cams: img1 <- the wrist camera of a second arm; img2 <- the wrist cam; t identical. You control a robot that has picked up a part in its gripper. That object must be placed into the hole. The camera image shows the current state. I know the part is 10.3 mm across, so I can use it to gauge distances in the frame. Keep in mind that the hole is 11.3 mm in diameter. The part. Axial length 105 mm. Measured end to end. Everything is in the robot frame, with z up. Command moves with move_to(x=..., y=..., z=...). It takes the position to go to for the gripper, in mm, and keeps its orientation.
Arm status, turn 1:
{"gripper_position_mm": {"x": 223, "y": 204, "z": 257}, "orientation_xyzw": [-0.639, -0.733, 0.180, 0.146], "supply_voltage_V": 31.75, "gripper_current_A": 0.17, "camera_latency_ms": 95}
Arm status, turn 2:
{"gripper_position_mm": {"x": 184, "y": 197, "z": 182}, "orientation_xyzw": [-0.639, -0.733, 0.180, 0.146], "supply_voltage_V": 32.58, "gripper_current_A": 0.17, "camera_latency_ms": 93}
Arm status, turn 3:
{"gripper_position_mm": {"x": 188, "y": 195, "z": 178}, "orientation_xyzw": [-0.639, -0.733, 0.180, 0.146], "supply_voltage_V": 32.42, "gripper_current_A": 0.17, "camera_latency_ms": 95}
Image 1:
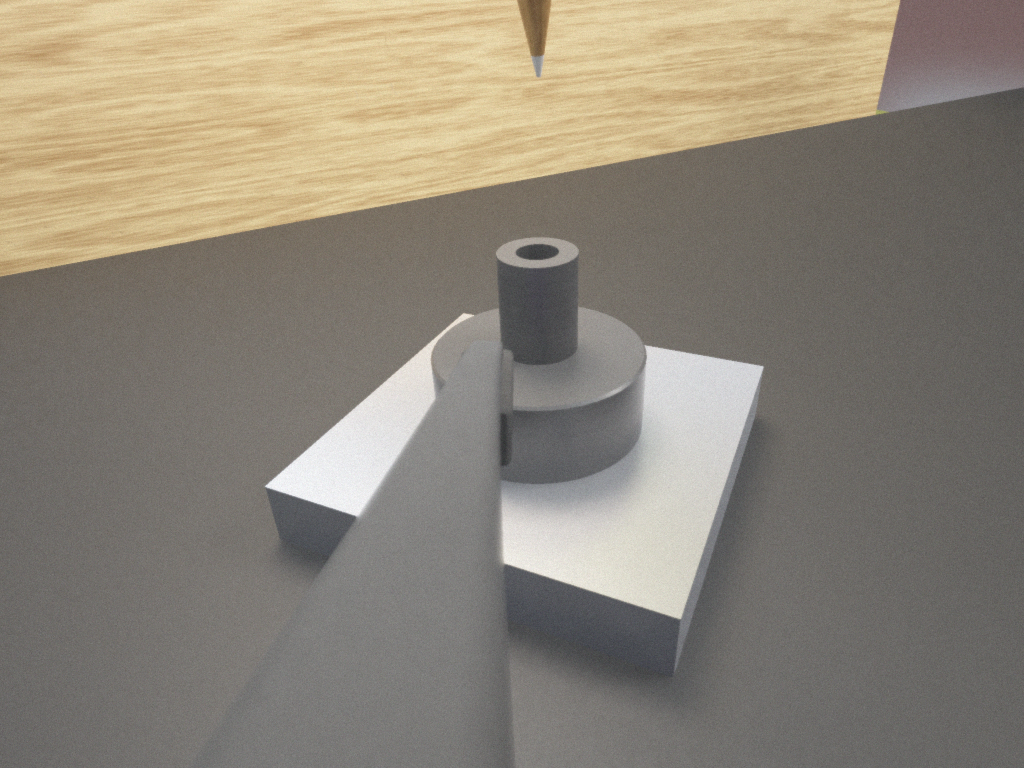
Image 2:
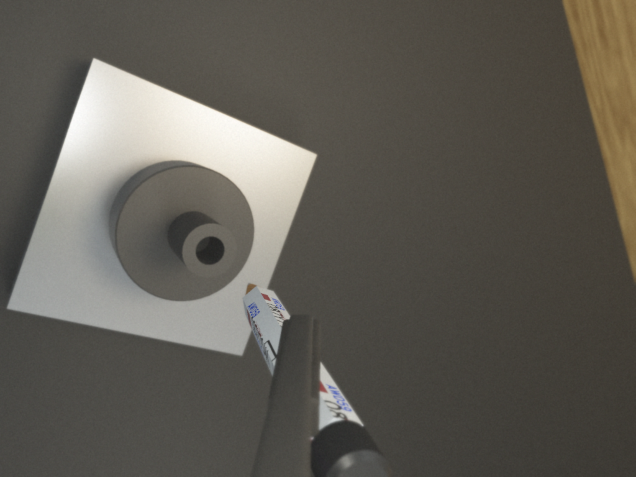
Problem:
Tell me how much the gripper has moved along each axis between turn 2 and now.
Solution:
{"x": 4, "y": -2, "z": -4}

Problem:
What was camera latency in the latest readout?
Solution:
95 ms
